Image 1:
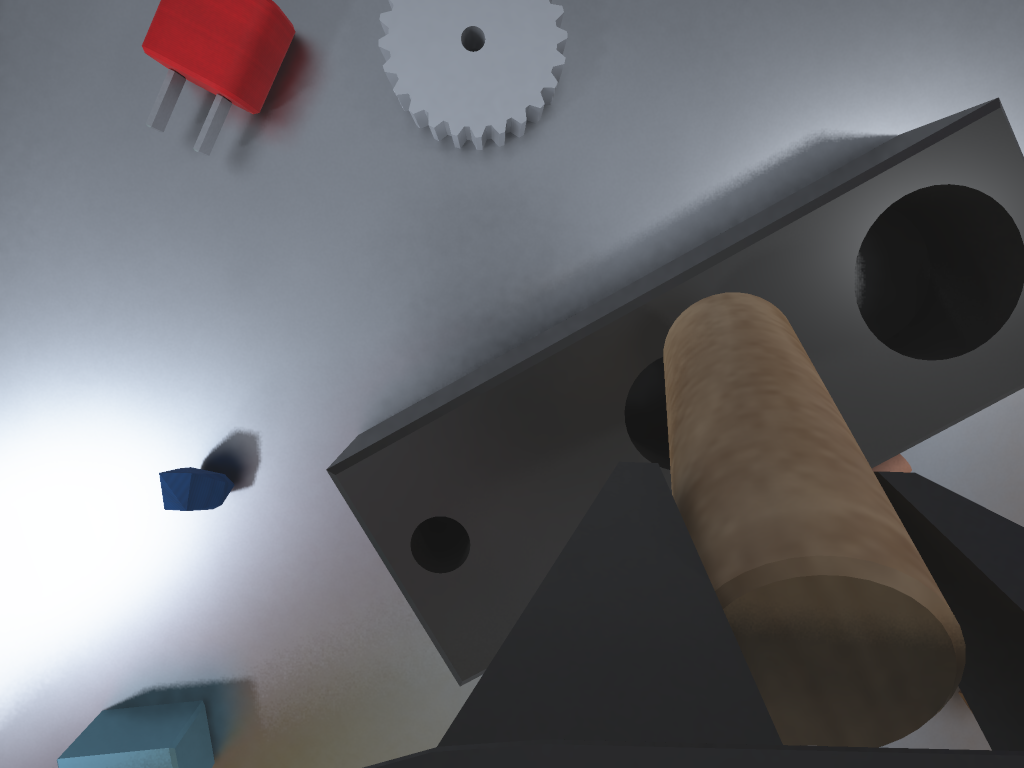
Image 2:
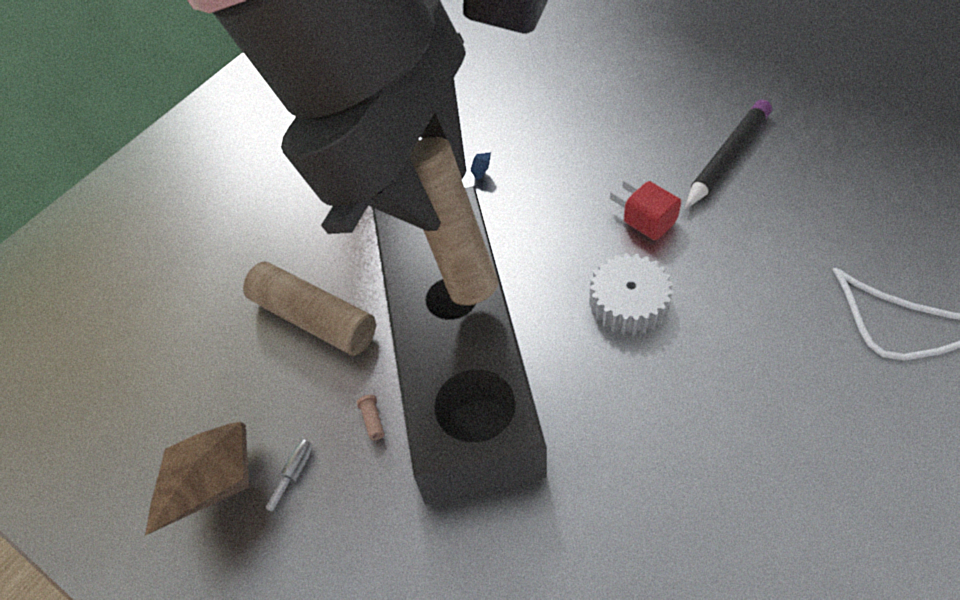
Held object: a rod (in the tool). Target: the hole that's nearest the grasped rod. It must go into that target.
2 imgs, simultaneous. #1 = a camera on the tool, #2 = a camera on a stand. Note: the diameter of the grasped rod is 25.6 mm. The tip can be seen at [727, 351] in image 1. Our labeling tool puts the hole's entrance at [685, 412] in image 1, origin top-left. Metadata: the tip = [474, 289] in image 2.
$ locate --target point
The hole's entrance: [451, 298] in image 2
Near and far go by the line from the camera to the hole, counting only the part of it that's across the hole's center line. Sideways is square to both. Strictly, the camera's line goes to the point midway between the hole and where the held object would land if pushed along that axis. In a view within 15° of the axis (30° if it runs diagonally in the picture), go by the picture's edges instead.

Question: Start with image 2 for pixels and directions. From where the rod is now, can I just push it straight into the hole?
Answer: Not yet. Tilt the rod's tail end 10 degrees to the right and 18 degrees toward the viewer, pivoting on its tip. Shift the rod 12.7 mm to the left and 9.9 mm away from the viewer. Then guide it straight in.

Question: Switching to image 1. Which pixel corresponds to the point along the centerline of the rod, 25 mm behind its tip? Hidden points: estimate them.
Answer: [743, 406]

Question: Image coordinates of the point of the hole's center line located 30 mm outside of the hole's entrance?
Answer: [729, 441]

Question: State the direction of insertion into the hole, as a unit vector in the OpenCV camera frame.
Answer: [-0.02, -0.14, 0.99]

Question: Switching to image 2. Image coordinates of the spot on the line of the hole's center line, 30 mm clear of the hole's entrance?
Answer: [444, 263]

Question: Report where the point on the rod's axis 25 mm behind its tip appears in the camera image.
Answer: [459, 250]

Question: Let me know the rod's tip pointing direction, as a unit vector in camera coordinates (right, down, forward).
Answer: [0.29, 0.75, 0.59]

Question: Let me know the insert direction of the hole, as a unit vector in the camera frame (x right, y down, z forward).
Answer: [0.08, 0.57, 0.82]

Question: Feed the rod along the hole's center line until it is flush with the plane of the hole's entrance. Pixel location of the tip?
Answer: [477, 309]

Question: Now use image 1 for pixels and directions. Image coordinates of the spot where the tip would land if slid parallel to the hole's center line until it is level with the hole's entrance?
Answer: [701, 344]
